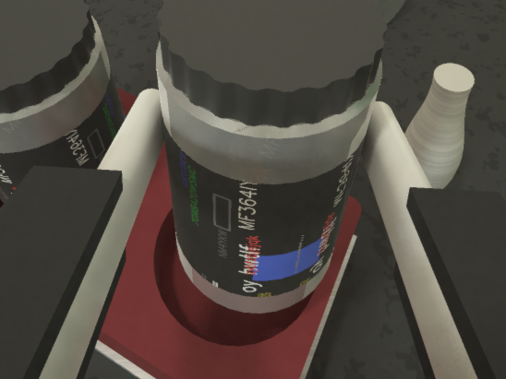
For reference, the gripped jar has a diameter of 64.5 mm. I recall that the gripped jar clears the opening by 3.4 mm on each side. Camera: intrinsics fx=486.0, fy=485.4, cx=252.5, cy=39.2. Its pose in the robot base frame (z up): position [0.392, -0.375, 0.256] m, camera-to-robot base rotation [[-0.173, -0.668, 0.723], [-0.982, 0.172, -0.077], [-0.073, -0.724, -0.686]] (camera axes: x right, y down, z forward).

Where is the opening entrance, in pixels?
(237, 250)
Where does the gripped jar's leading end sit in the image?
(255, 233)
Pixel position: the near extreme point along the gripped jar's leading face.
(253, 309)
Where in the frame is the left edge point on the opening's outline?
(154, 247)
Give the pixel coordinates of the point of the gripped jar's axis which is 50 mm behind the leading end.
(260, 158)
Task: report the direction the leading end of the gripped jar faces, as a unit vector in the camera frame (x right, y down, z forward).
[-0.04, 0.78, 0.63]
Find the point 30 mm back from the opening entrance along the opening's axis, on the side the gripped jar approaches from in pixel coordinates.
(237, 221)
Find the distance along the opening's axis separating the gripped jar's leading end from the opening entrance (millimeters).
12 mm
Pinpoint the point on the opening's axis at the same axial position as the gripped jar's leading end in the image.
(237, 239)
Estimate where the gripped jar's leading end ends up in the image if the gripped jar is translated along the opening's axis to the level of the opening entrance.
(254, 244)
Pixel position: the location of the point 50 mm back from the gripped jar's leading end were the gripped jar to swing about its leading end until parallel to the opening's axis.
(258, 174)
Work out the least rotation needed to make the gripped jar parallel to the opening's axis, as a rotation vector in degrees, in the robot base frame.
[-2, -7, -1]
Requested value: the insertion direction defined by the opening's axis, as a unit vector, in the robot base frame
[0.07, 0.09, -0.99]
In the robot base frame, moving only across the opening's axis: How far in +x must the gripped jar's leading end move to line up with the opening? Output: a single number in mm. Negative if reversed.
-1
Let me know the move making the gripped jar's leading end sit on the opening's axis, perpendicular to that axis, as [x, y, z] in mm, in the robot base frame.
[-1.3, 7.7, 0.6]
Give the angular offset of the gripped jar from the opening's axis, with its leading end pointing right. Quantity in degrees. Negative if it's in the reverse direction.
-1
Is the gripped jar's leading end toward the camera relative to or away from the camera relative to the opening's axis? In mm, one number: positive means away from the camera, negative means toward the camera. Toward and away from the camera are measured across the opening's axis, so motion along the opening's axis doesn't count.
3
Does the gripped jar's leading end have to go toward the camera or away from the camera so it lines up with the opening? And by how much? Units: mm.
toward, 3 mm
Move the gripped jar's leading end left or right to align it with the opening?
left
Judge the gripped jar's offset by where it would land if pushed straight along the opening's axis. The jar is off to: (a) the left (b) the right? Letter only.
b
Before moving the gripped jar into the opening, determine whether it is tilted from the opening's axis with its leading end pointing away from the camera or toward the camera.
toward
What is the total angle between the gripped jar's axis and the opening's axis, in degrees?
8 degrees
